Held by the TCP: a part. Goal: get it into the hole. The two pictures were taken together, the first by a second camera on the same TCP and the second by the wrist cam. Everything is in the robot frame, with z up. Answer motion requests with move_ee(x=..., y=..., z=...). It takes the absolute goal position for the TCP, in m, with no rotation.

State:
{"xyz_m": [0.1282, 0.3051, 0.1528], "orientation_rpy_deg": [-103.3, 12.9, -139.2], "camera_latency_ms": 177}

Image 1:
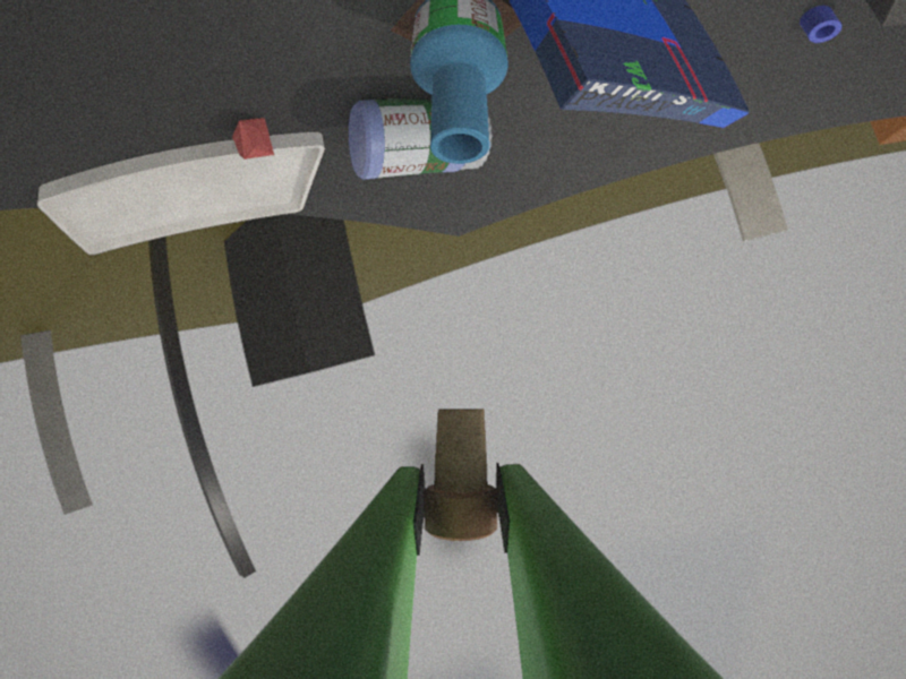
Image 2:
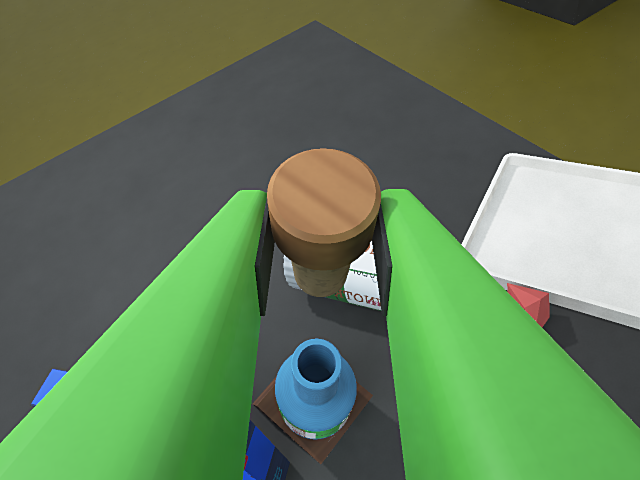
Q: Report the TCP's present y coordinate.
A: 0.3051 m
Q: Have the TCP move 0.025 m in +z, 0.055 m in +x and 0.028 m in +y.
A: move_ee(x=0.1832, y=0.3331, z=0.1778)
